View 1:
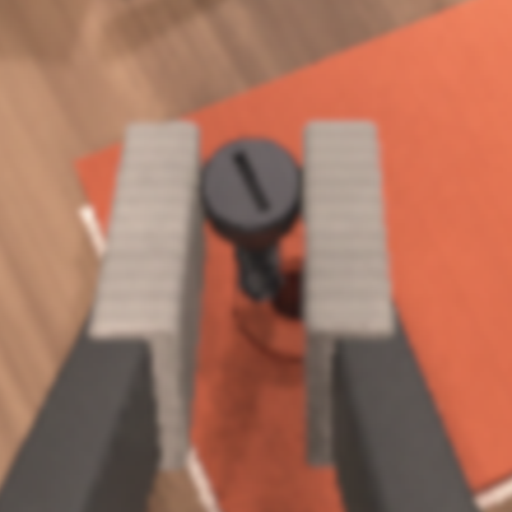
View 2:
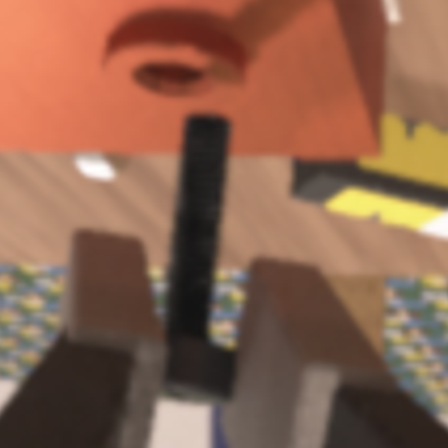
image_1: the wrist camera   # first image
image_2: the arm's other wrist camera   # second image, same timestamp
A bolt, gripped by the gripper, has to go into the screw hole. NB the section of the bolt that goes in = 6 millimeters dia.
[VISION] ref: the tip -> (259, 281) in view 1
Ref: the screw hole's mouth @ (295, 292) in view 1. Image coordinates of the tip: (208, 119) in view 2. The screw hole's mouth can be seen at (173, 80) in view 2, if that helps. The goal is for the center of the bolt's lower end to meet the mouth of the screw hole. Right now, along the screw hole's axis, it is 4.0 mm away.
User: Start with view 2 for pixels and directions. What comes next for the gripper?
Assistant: Tilt the bolt's rear end 4 degrees nearer to the camera, pivoting on its tip. Shift the bolt 4.6 mm to the left and 0.8 mm nearer to the camera. Then slide it straight in.
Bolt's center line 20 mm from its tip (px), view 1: (254, 220)
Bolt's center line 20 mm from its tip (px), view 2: (189, 294)
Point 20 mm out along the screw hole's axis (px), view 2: (149, 246)
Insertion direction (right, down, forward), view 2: [0.15, -0.88, 0.46]
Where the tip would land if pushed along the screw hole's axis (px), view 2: (212, 88)
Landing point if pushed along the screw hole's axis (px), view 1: (260, 290)
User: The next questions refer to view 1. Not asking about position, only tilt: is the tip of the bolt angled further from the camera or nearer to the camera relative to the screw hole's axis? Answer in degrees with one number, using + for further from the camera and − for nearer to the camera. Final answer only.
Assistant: -4
